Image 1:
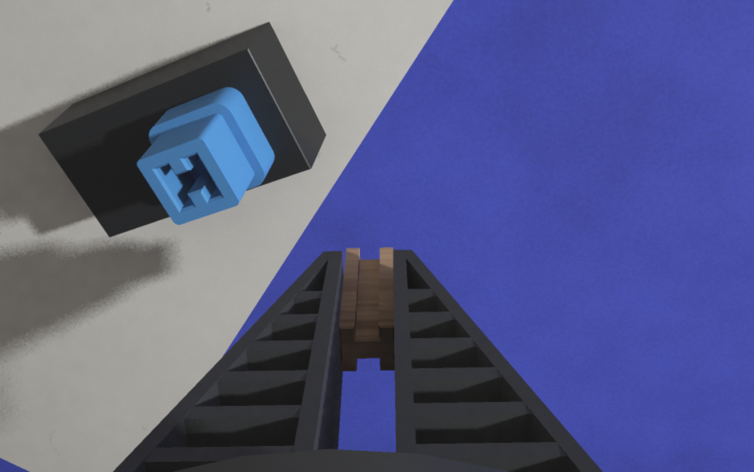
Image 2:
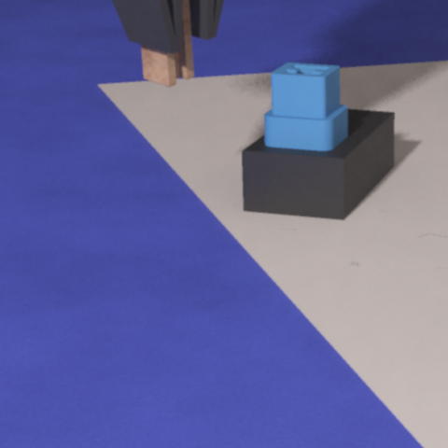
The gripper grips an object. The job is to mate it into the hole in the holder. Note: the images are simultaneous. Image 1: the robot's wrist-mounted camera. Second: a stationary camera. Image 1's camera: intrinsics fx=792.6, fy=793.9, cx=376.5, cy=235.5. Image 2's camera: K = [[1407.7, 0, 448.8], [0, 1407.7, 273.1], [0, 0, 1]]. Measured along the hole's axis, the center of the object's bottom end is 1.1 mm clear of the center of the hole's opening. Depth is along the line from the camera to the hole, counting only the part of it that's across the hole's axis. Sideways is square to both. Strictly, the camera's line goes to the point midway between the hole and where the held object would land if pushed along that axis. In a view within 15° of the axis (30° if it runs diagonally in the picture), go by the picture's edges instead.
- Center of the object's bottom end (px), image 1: (370, 267)
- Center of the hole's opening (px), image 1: (188, 183)
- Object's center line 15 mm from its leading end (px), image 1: (368, 310)
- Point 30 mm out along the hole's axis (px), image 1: (122, 277)
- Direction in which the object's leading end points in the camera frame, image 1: [0.01, -0.46, 0.89]
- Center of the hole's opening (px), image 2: (305, 69)
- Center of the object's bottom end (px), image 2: (169, 78)
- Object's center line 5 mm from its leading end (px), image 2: (167, 59)
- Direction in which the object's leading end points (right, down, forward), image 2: [-0.03, 0.87, 0.49]
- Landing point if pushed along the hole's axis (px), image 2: (169, 82)
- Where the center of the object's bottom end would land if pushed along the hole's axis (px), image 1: (371, 264)

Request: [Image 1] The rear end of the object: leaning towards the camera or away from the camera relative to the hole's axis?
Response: Towards

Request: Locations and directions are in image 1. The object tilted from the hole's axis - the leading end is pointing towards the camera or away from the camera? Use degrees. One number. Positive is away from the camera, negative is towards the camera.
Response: 8

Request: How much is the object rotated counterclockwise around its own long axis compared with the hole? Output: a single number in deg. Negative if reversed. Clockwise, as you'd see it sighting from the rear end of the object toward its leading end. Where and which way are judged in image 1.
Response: -22

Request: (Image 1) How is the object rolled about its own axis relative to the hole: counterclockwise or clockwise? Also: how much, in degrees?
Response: 22 degrees clockwise

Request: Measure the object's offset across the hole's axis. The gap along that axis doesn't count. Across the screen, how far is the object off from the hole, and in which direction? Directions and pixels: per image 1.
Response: 37.4 mm to the right

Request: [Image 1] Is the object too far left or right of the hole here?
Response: right

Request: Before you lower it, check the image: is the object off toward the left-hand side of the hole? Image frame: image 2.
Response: Yes

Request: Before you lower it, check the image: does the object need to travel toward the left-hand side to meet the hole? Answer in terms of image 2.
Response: No

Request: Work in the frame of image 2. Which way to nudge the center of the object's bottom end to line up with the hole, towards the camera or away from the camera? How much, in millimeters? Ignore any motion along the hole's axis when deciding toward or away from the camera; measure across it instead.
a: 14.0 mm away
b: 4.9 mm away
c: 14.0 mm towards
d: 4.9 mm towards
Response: a

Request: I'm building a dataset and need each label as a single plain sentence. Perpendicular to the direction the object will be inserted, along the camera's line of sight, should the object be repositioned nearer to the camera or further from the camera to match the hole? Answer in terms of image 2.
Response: It should be repositioned further from the camera.
